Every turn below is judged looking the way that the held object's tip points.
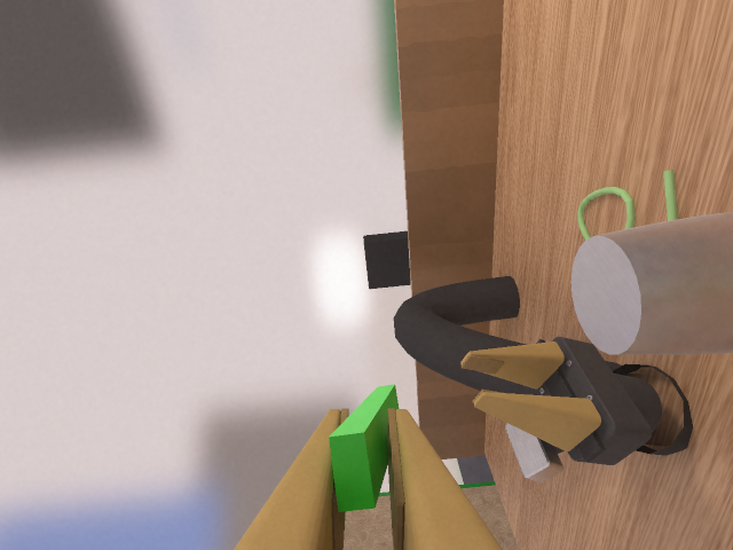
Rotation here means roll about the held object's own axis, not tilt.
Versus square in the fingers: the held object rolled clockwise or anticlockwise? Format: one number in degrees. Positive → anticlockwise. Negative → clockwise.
8.8
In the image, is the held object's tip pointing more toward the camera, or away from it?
away
